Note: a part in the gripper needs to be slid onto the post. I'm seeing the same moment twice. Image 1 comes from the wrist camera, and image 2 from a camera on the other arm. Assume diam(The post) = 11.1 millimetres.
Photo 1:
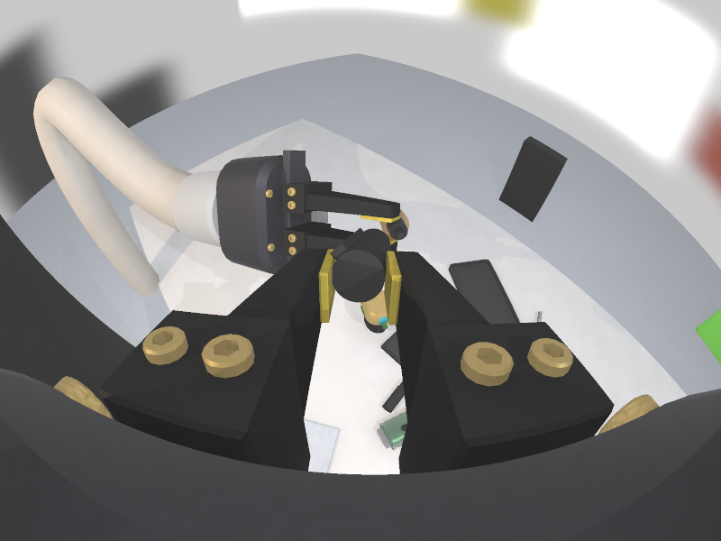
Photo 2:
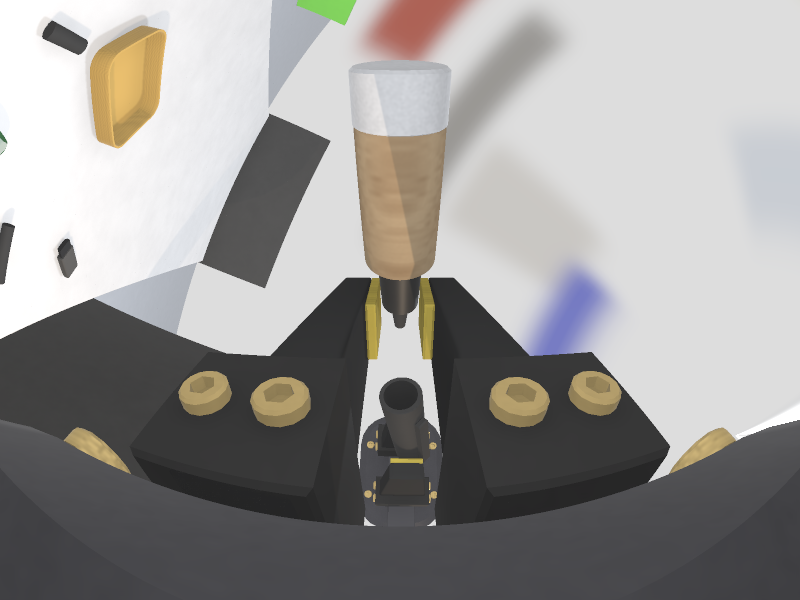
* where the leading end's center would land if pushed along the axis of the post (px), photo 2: (400, 366)
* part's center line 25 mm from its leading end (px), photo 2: (406, 426)
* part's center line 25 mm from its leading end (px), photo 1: (367, 256)
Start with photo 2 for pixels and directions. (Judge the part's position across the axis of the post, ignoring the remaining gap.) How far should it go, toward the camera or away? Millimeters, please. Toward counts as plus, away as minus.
-14.7 mm
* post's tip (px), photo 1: (401, 236)
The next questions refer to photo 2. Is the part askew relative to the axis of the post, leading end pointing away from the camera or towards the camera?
away
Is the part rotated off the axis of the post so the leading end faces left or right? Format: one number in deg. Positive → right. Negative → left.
-6
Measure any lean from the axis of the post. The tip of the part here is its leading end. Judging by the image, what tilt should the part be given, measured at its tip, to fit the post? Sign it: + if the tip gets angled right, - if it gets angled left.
6°
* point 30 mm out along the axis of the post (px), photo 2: (400, 370)
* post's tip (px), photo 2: (400, 324)
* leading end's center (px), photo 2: (400, 394)
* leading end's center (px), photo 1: (373, 244)
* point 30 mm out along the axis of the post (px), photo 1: (410, 254)
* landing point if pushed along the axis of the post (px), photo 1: (372, 234)
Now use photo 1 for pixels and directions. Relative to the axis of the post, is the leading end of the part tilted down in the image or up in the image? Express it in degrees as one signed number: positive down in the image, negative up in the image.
6
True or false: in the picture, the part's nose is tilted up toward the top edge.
False
